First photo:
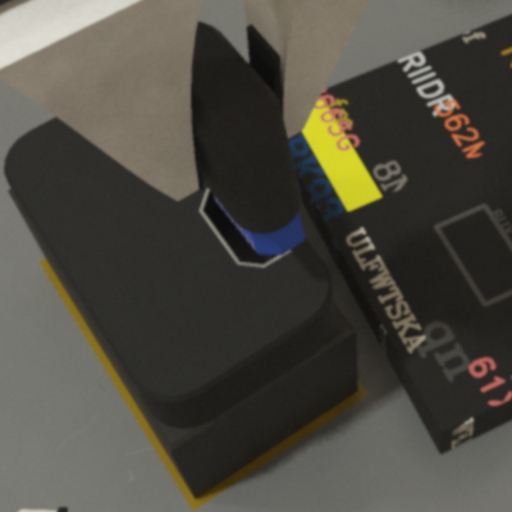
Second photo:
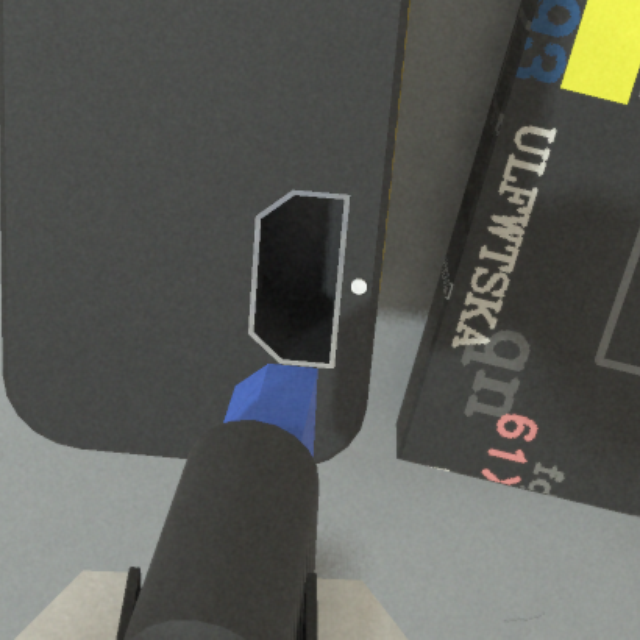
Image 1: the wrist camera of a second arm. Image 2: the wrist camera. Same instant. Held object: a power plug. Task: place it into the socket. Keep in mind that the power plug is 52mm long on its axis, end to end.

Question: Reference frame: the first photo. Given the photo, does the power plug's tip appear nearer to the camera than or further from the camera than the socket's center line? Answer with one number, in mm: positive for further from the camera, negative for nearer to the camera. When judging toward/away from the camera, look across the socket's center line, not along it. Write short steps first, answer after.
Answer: The first photo: tip at [255, 214], socket at [239, 224]
The second photo: tip at [273, 447], socket at [296, 279]
Let g be the gap along the axis, d the offset away from the first photo's camera, and s the offset to the right in the first photo
s ≈ 3.6 mm
In the first photo it looks 1.4 mm out along the axis: 0.5 g + 0.87 d - 0.01 s = 1.4
In the second photo it looks 19.3 mm out along the axis: 0.46 g - 0.84 d + 0.29 s = 19.3
Solving: g = 20.8 mm, d = -10.3 mm
Final answer: -10.3
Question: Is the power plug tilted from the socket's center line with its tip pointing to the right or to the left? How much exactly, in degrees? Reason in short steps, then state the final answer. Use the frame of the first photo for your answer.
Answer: Tip at [255, 214]
50 mm back along its center line: [209, 71]
If it were straight, that would be at [226, 61]
The difference has a component of 18.4 px to the left
At about 6.2 px/mm, that's 18.4 / 6.2 = 3.0 mm
Its tail end leans asin(3.0 / 50) = 3° that way, so its tip points to the right
Final answer: 3° right
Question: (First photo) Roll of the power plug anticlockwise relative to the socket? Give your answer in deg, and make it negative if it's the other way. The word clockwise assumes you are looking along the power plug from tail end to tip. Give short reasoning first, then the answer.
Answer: Across its tip, its midline runs from [236, 226] to [273, 201]
Matched to the socket, that would run from [235, 226] to [273, 202]
So it's rolled about 2° anticlockwise
Final answer: 2
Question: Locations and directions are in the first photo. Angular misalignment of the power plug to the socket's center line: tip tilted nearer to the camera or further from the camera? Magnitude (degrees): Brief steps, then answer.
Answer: Tip at [255, 214]
50 mm back along its center line: [209, 71]
If it were straight, that would be at [226, 61]
The difference has a component of 6.5 px nearer to the camera
At about 4.9 px/mm, that's 6.5 / 4.9 = 1.3 mm
Its tail end leans asin(1.3 / 50) = 1° that way, so its tip points further from the camera
Final answer: 1° further
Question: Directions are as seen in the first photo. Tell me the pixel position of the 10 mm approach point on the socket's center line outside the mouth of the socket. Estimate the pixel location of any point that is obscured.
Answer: [234, 201]
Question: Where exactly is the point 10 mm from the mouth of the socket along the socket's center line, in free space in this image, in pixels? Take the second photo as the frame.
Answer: [291, 318]
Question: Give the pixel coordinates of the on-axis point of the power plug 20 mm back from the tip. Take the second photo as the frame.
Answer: [245, 558]
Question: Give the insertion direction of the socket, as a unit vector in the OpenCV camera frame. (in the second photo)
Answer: [0.06, -0.39, 0.92]
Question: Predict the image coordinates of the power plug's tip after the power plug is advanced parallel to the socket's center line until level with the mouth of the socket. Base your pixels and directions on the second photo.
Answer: [286, 355]
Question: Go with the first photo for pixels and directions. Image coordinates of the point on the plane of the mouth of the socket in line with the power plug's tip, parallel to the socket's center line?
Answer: [263, 261]
